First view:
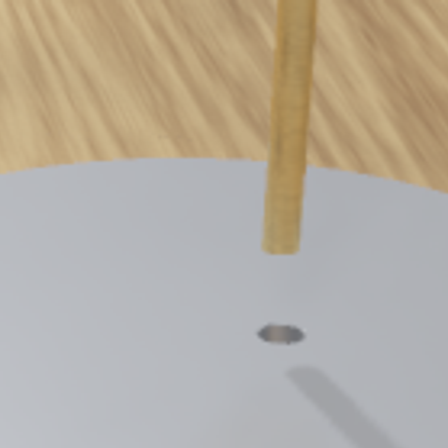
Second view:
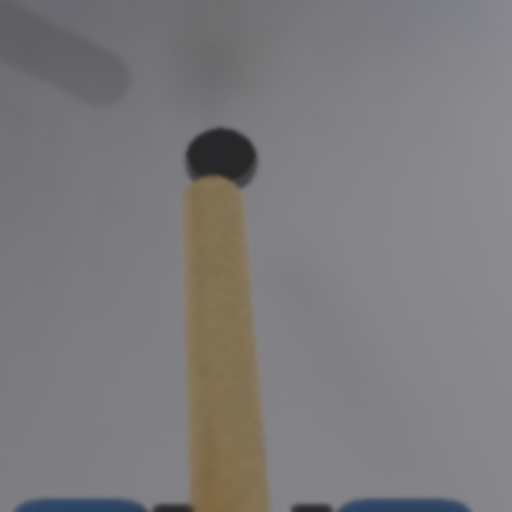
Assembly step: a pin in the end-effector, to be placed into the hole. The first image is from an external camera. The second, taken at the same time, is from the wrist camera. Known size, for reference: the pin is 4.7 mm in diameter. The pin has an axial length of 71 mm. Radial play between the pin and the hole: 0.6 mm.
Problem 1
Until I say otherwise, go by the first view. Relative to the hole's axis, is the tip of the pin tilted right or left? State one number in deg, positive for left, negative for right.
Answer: 0

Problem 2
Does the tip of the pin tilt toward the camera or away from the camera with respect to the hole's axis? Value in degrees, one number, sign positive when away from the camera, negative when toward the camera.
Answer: -4

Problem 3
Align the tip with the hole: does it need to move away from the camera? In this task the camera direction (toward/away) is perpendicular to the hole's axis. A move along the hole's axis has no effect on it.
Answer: yes

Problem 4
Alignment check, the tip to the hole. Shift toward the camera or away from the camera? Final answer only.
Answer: away
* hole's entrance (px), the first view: (281, 333)
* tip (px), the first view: (280, 248)
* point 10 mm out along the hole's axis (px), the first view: (286, 259)
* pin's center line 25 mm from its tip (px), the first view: (294, 48)
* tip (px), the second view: (212, 204)
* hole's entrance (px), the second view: (221, 162)
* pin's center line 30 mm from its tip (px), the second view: (226, 441)
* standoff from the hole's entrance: 12.2 mm
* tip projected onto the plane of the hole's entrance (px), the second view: (214, 139)
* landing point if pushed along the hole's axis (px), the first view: (274, 340)
